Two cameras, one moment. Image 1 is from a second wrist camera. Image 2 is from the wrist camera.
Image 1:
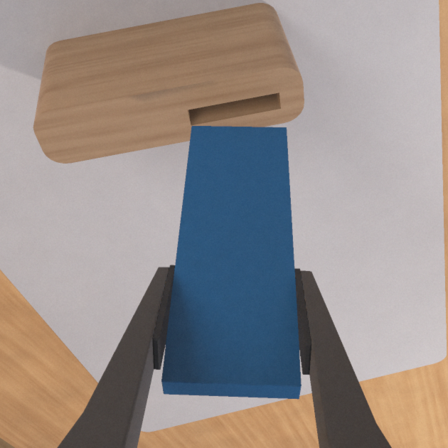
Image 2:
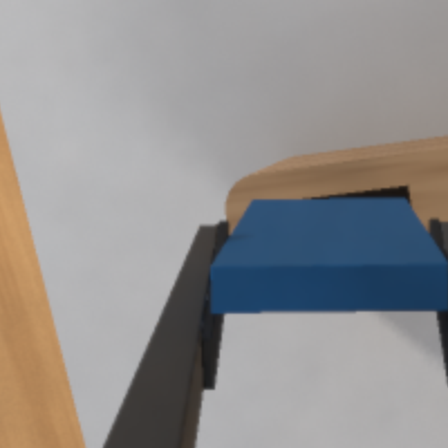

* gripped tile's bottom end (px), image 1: [238, 133]
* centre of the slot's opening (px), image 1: [234, 109]
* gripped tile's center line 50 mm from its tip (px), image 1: [235, 248]
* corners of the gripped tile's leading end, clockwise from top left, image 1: [191, 125], [286, 126], [285, 141], [192, 139]
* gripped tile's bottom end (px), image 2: [329, 213]
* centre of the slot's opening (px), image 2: [336, 210]
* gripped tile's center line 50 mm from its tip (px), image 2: [329, 246]
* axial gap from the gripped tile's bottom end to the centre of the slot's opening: 12.4 mm
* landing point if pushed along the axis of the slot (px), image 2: [337, 206]
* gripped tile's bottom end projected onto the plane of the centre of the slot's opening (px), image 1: [234, 111]
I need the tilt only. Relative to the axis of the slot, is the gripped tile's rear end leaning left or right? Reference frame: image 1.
left
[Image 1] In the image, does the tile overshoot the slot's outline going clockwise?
Yes.
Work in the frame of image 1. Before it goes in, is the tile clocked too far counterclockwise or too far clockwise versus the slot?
clockwise
